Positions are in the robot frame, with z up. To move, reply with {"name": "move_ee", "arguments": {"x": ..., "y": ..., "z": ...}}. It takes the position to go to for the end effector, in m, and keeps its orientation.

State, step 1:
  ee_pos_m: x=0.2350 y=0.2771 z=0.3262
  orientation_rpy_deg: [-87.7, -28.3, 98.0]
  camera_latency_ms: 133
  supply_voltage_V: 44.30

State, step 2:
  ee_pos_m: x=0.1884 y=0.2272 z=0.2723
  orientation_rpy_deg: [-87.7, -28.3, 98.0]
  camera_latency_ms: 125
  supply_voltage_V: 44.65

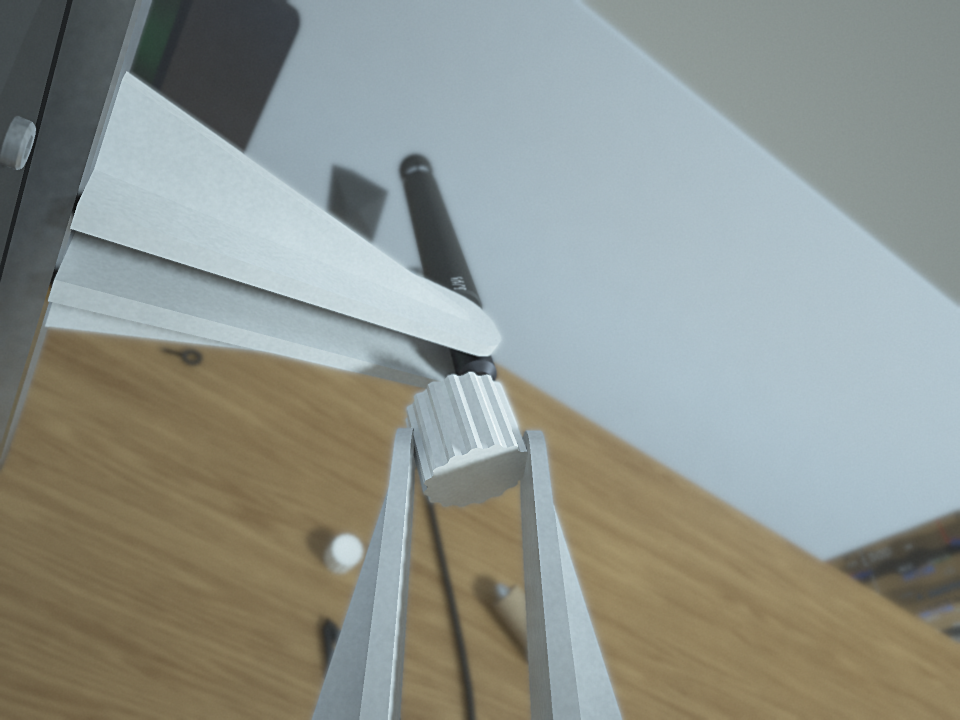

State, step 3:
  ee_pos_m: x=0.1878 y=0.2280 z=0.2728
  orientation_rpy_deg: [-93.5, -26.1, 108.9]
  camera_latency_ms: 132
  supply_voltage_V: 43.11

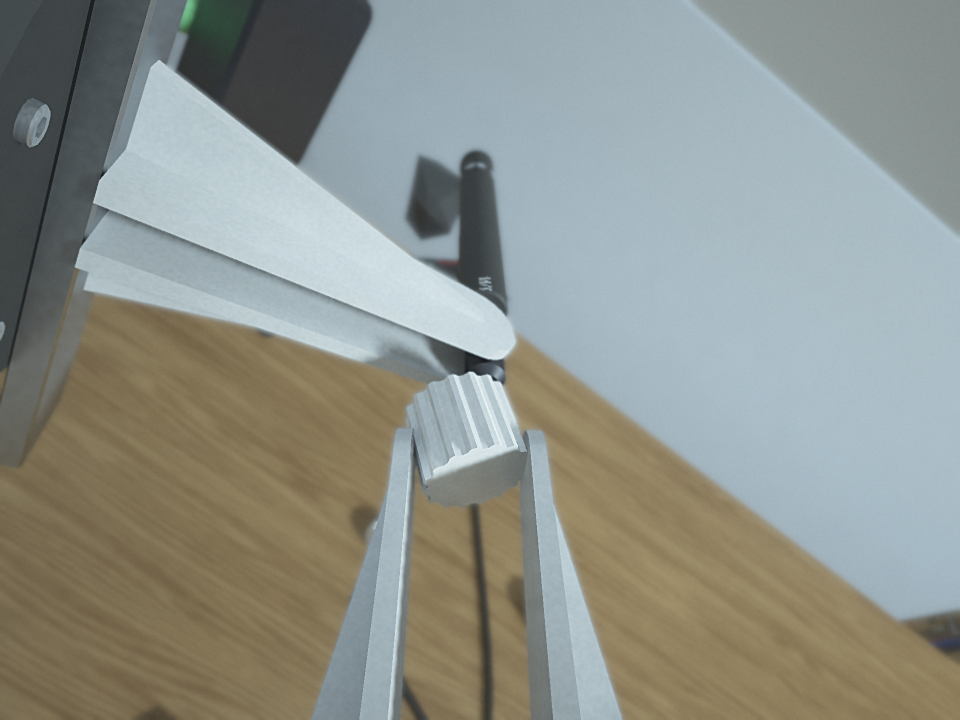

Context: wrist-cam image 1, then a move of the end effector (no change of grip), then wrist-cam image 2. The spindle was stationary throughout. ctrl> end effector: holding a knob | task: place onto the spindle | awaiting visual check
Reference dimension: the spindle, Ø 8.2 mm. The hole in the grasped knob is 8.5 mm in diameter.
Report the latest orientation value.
[-93.5, -26.1, 108.9]
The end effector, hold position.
{"name": "move_ee", "arguments": {"x": 0.1878, "y": 0.2280, "z": 0.2728}}
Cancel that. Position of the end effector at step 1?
x=0.2350 y=0.2771 z=0.3262
